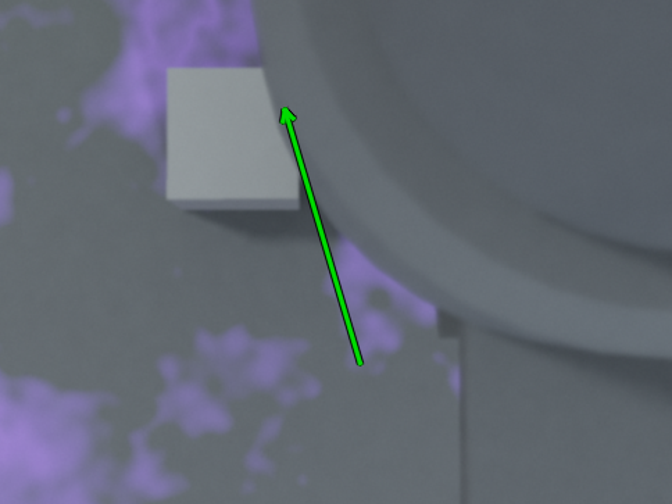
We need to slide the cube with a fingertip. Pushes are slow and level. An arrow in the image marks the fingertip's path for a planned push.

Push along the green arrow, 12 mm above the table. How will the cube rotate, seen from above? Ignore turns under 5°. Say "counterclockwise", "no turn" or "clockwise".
counterclockwise
